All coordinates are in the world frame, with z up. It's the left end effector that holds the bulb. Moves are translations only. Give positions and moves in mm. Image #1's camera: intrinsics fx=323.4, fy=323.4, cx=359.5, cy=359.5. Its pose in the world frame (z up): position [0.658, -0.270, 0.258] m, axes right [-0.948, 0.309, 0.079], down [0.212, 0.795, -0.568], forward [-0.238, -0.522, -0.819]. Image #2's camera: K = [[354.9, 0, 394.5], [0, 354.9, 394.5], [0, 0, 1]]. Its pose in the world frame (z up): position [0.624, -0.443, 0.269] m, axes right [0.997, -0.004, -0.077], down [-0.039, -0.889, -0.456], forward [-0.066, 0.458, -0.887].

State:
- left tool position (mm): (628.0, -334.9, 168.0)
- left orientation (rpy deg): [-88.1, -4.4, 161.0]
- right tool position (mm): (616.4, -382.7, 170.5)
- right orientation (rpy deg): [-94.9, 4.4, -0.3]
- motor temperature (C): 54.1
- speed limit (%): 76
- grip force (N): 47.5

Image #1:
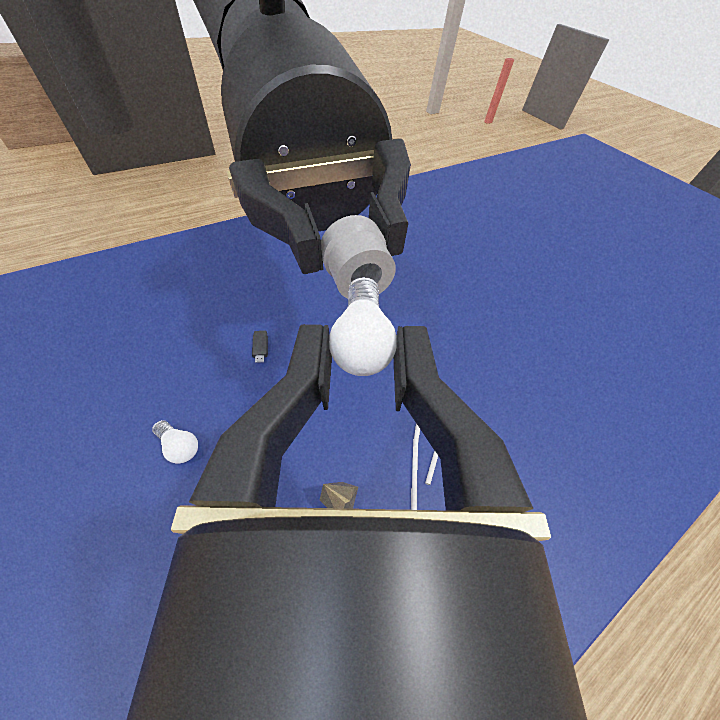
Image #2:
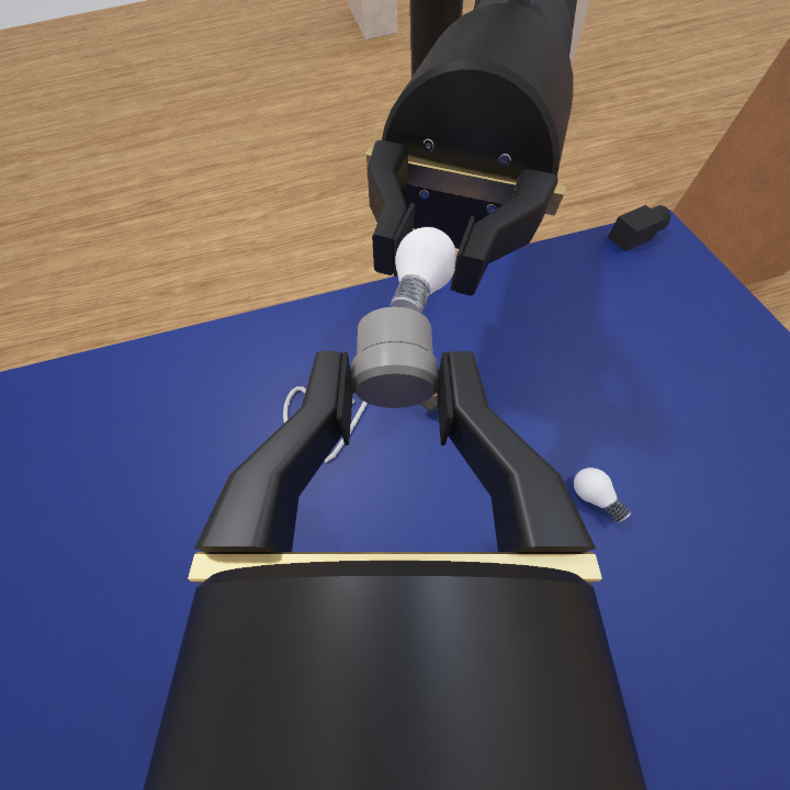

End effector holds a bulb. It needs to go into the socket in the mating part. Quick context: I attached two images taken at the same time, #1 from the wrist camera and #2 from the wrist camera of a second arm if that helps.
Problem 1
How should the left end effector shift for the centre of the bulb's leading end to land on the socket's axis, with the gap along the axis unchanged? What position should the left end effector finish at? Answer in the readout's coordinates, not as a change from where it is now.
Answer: (624.1, -334.9, 166.7)
